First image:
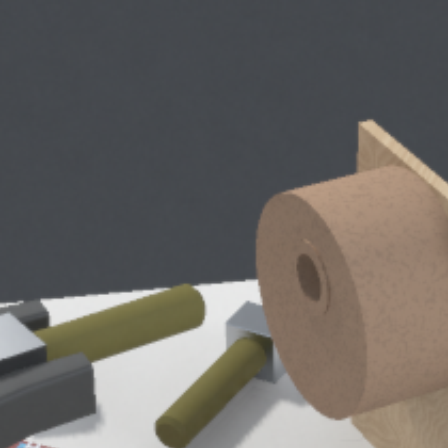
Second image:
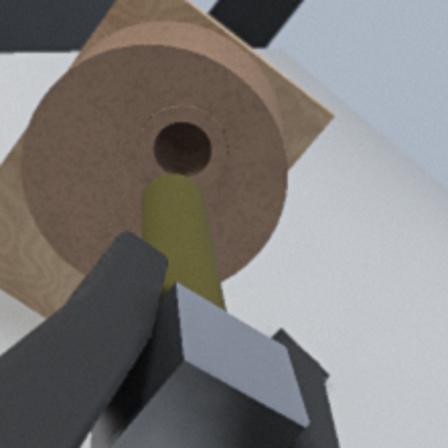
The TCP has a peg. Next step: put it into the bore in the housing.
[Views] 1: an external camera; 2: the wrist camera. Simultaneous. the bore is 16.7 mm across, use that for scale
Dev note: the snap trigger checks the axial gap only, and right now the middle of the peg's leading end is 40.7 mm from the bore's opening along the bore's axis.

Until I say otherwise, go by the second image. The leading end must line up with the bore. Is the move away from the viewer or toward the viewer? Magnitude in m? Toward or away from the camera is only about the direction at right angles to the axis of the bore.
Away, 0.002 m

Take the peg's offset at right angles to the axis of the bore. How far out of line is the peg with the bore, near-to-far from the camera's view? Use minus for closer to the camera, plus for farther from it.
-2 mm

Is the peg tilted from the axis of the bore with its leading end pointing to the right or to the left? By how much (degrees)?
Left, 9 deg

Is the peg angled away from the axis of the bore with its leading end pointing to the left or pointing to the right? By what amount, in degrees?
Left, 9 deg

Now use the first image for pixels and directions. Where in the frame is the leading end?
(196, 303)

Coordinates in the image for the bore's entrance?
(308, 278)

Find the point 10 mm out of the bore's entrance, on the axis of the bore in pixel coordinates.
(281, 285)

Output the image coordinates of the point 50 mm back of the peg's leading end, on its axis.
(61, 348)

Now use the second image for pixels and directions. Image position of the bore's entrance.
(182, 149)

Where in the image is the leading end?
(171, 199)

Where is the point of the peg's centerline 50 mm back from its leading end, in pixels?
(186, 322)

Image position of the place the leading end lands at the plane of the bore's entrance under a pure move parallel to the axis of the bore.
(186, 144)

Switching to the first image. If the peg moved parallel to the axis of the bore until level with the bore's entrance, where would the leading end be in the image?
(308, 273)

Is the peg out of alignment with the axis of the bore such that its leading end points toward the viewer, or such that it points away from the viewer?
Away

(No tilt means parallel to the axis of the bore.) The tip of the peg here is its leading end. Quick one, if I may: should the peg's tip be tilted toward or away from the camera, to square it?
Toward
